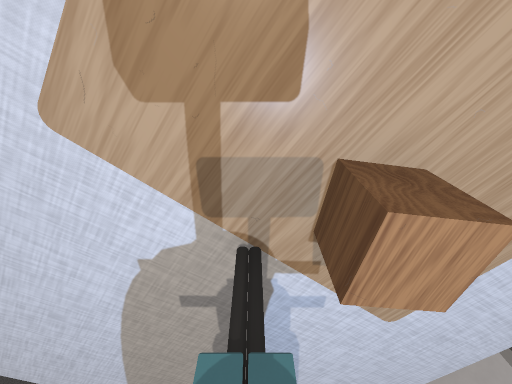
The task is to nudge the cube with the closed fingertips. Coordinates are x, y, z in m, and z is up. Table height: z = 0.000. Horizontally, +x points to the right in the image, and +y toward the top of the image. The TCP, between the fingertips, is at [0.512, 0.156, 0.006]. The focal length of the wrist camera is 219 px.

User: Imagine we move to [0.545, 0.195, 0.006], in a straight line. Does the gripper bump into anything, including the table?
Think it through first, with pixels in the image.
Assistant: Path of the gripper's tip: [248, 252] to [299, 207]
Height above the table: 0.006 m to 0.006 m
Nothing is in the way.
Answer: No
